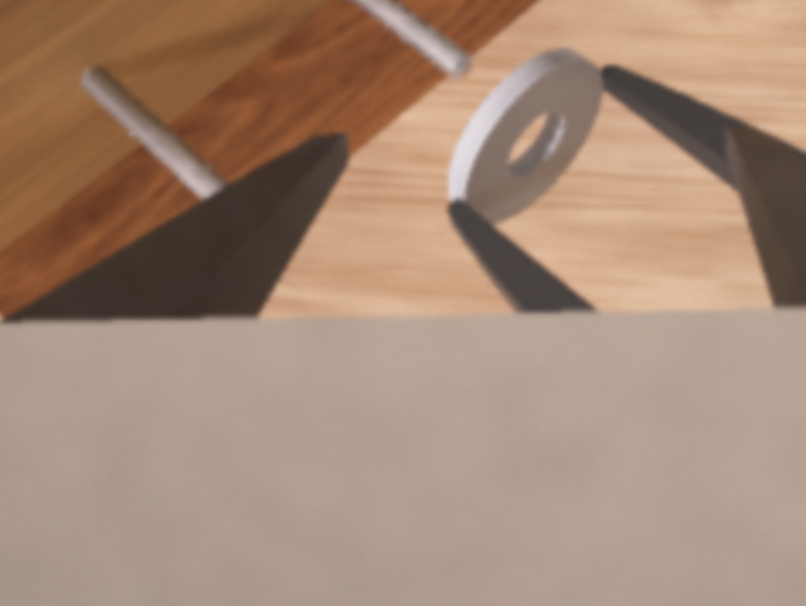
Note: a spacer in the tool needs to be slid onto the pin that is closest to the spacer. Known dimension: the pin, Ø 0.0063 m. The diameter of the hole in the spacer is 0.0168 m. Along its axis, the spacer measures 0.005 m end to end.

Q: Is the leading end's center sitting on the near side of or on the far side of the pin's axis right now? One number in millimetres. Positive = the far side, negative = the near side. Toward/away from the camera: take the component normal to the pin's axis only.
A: -2
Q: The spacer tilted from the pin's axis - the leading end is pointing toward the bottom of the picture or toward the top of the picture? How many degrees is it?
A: 0 degrees
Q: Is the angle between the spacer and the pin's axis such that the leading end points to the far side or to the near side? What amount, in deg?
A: 0 degrees
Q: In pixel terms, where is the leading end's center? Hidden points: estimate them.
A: (519, 131)
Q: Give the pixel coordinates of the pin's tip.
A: (466, 70)
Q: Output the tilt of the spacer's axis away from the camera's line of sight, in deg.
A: 64
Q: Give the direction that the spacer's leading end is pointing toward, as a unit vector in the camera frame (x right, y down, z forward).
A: [-0.74, -0.58, 0.35]
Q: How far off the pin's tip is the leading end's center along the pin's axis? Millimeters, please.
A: 21 mm
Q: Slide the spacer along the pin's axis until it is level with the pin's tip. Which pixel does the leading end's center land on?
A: (453, 80)
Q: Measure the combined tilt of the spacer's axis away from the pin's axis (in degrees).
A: 0
